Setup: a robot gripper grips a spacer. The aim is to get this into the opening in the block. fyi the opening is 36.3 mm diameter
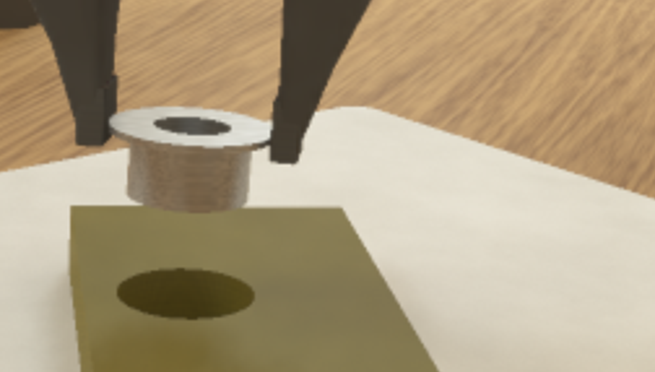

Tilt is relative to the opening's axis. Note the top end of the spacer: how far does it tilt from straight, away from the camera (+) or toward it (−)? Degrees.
3°
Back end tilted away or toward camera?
away
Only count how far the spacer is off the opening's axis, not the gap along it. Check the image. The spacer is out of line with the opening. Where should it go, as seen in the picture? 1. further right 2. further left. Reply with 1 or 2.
1
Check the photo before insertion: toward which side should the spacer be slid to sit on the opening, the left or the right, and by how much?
The right, 1 mm
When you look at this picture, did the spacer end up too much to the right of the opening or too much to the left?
left
